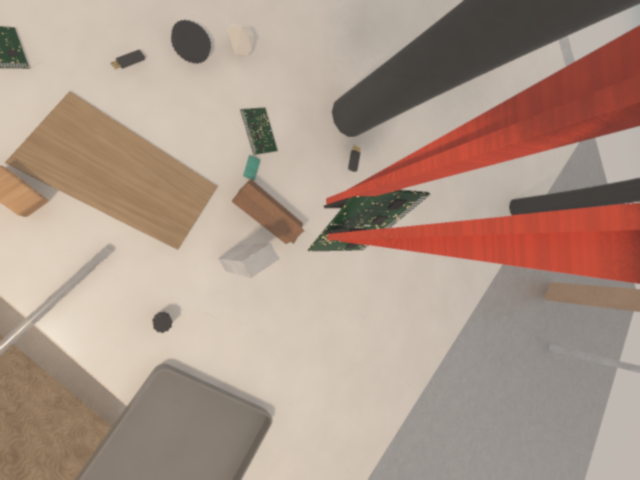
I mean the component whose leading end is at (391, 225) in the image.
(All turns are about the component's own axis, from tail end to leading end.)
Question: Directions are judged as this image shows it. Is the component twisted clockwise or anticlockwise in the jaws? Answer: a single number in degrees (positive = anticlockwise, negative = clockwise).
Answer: 24.6
